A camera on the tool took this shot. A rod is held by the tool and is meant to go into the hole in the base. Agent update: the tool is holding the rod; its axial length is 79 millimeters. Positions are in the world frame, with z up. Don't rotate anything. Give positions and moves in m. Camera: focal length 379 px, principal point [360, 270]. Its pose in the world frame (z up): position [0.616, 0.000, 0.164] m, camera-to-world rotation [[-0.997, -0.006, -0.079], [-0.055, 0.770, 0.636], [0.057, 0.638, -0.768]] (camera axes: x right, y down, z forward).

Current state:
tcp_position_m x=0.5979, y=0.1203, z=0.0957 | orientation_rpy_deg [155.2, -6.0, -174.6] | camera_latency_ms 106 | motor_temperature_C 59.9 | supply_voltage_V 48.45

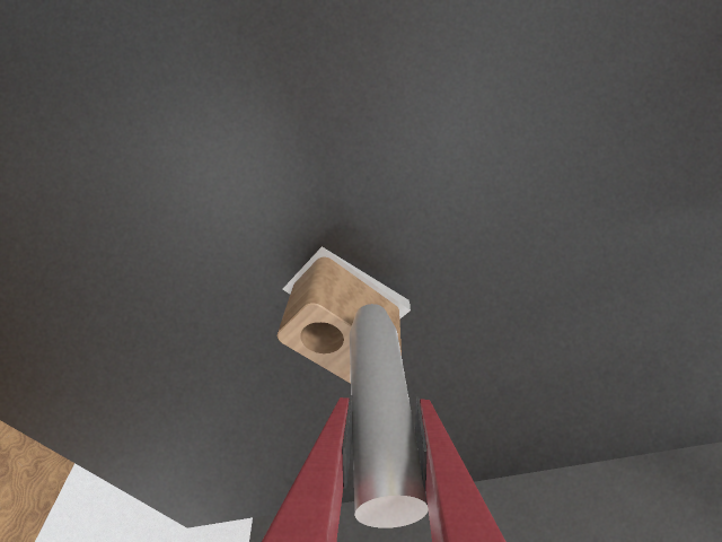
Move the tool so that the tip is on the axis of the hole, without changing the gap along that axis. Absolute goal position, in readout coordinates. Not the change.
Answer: x=0.6204, y=0.1409, z=0.0949

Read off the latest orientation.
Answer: [155.2, -6.0, -174.6]

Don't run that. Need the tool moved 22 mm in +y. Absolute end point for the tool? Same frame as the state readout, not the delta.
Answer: x=0.5979, y=0.1423, z=0.0957
